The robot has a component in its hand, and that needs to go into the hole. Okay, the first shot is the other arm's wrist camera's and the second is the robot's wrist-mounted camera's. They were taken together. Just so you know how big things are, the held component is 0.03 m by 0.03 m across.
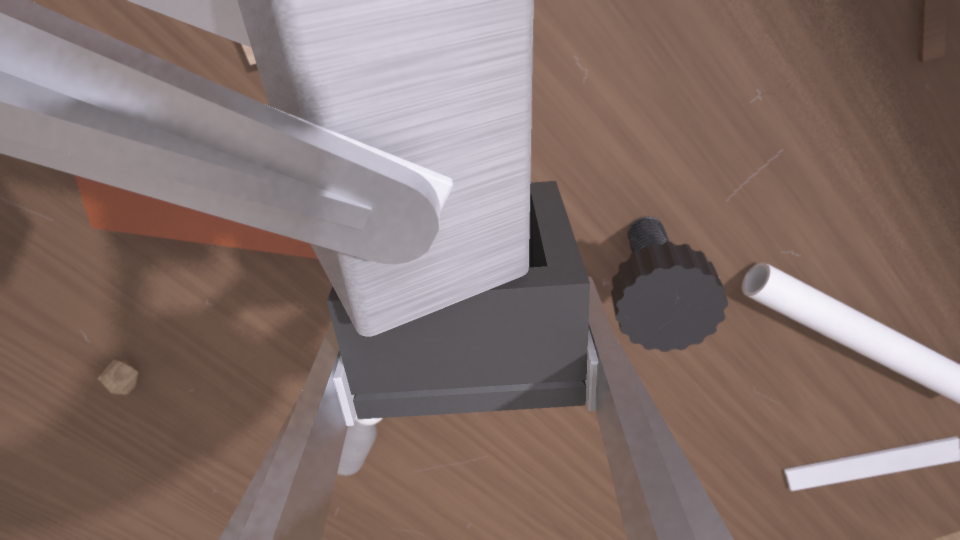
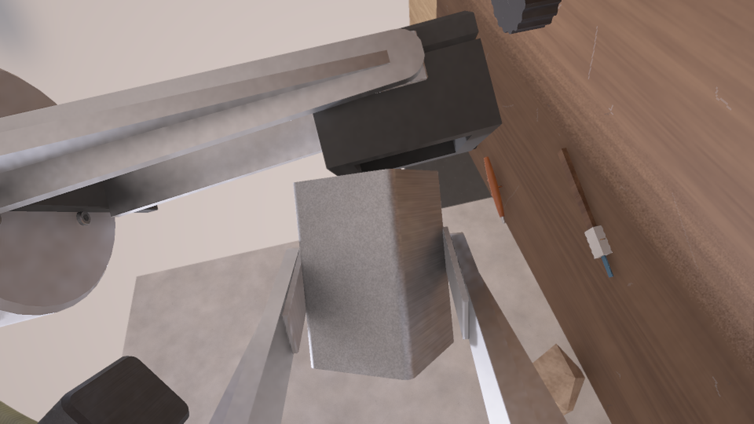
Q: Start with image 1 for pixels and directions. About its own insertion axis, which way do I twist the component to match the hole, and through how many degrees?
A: Clockwise, through 27.6 degrees.
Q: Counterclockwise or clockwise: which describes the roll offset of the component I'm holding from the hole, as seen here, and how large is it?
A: Counterclockwise, 27.6°.
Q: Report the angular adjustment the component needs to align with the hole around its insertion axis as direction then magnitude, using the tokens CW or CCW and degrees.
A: CW 27.6
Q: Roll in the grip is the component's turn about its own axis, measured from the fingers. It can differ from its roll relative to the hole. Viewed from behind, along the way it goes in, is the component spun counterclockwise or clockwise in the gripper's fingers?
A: counterclockwise
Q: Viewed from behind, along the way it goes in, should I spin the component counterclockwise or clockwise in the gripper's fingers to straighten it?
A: clockwise
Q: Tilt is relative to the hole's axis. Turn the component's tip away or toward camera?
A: toward
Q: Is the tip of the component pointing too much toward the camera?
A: No
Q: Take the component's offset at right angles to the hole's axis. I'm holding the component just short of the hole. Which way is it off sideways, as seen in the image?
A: Left.
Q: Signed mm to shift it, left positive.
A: -8.8 mm
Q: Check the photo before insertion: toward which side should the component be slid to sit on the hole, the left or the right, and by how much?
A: The right, 8.8 mm
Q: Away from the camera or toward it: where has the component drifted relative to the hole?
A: Toward it
